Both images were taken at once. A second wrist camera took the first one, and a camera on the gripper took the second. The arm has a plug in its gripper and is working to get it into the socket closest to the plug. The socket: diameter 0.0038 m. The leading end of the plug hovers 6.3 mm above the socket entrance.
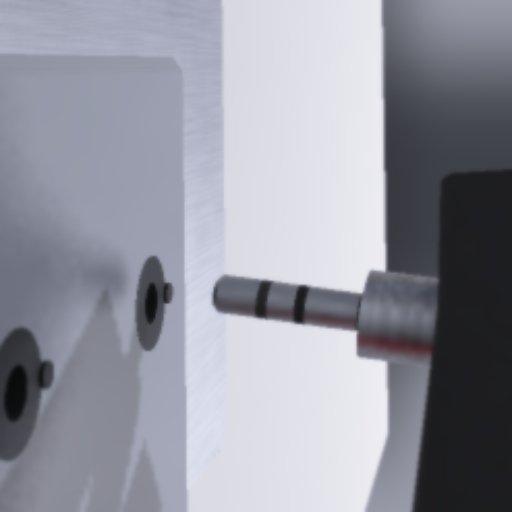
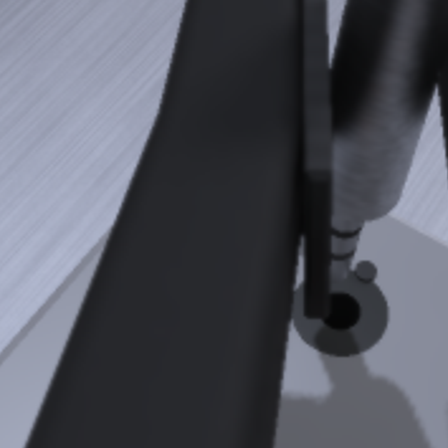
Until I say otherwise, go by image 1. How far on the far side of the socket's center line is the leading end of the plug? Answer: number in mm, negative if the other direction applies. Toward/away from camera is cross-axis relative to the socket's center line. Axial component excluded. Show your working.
Image 1: leading end at (216, 292), socket at (150, 303)
Image 2: leading end at (329, 267), socket at (339, 311)
Let g be the gap along the axis, d the offset away from image 1's camera, and s the offset downward in image 1
s ≈ -0.9 mm
In image 1 it looks 5.8 mm out along the axis: 0.96 g + 0.3 d = 5.8
In image 2 it looks -1.3 mm across the axis (right is positive): 0.6 d + 0.8 s = -1.3
Solving: g = 6.3 mm, d = -1.0 mm
=> -1.0
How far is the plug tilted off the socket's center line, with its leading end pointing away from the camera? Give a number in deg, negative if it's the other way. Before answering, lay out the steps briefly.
If it were straight, the plug would be seen about 76° from end-on
It's seen about 75° from end-on
Its tail end leans 76 - 75 = 1° closer to the camera, so its leading end points farther from the camera
=> 1
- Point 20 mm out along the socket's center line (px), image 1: (364, 303)
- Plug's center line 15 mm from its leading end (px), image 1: (376, 314)
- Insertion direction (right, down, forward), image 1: [-1.00, 0.01, 0.05]
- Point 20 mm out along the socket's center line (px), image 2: (354, 165)
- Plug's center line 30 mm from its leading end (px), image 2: (388, 55)
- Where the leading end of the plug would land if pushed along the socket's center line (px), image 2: (325, 310)
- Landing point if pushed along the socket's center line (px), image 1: (148, 292)
